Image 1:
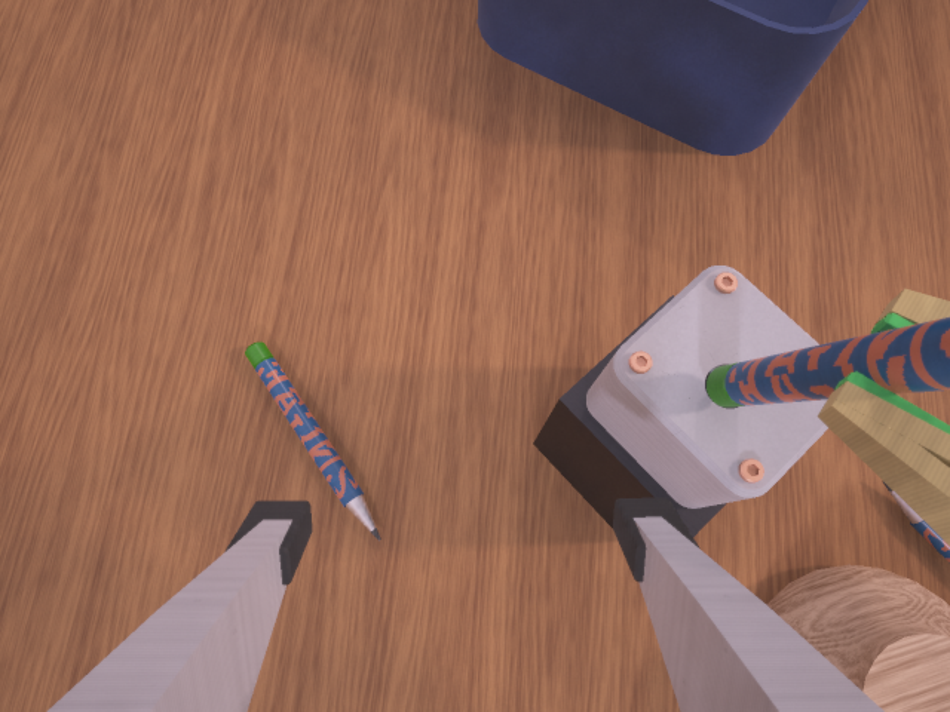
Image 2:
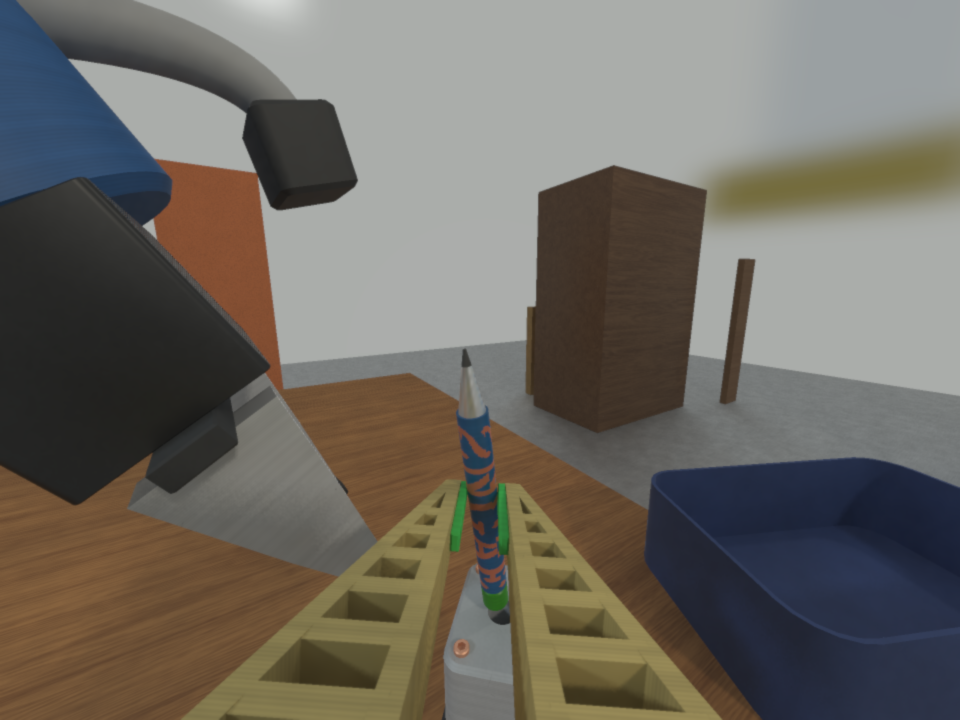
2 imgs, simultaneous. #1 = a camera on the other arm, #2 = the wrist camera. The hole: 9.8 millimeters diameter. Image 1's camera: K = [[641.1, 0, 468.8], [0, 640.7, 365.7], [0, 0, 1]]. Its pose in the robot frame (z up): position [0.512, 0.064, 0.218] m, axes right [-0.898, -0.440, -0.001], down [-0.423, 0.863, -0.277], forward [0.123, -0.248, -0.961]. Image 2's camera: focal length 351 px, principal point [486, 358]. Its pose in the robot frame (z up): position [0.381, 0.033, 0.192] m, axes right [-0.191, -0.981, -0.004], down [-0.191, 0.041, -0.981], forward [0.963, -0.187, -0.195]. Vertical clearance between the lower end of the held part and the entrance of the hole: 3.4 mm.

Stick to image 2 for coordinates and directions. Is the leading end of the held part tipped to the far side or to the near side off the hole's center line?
Far side
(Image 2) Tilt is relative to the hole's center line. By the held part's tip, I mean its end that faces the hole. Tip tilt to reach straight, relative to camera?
10.1° toward the camera.
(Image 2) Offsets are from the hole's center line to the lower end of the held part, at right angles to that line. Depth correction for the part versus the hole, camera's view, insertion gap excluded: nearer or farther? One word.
nearer
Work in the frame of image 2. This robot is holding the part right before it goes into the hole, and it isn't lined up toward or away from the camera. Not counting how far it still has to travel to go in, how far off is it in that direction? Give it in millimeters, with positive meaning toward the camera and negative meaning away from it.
-1.0 mm
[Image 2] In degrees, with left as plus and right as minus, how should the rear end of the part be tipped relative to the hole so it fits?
-4.9°
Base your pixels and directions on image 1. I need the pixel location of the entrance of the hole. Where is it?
[727, 386]
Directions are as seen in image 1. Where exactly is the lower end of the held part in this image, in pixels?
[724, 386]
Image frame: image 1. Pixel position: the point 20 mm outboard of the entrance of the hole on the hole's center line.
[770, 359]
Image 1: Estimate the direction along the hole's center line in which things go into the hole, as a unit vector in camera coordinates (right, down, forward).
[0.00, 0.28, 0.96]
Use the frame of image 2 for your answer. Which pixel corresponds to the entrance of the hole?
[502, 611]
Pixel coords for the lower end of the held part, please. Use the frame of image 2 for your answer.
[495, 599]
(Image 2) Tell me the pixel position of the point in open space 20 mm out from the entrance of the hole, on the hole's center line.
[502, 559]
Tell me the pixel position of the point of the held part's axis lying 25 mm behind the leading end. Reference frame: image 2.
[489, 545]
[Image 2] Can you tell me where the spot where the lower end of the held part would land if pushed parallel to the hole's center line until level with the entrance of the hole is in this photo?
[495, 608]
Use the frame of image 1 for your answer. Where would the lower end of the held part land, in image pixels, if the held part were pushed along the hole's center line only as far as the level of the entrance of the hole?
[718, 390]
